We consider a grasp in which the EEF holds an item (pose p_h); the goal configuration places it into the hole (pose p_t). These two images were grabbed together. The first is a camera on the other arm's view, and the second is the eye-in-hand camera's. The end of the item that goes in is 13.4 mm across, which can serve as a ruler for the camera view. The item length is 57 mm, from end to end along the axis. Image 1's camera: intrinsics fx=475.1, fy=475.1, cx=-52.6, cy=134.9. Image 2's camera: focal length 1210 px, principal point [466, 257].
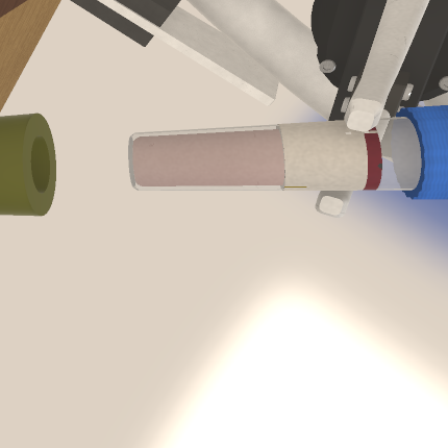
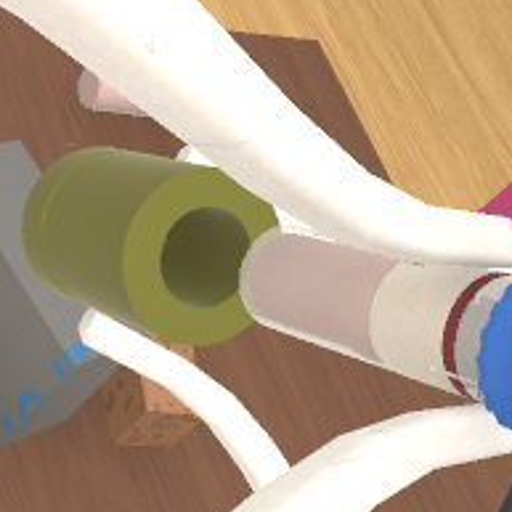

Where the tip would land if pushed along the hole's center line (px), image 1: [43, 164]
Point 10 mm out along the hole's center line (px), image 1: [81, 162]
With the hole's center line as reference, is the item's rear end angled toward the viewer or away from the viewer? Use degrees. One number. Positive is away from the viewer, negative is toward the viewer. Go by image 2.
-1
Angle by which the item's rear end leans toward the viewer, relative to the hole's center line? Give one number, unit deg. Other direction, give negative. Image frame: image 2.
1
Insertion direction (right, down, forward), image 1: [-0.87, 0.06, 0.49]
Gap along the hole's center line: 21.3 mm
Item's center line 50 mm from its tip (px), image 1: [427, 152]
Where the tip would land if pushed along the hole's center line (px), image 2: [198, 251]
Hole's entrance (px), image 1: [41, 164]
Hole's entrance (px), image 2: [206, 257]
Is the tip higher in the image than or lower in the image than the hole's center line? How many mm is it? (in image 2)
Higher, 0.5 mm
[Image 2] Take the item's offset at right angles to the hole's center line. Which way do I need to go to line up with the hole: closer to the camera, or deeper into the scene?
Deeper into the scene.
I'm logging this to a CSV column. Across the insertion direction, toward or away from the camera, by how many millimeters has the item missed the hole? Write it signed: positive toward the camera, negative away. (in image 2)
1.6
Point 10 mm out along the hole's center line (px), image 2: [244, 268]
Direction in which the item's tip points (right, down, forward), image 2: [-0.65, -0.14, 0.74]
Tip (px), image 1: [132, 161]
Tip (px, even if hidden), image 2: [281, 275]
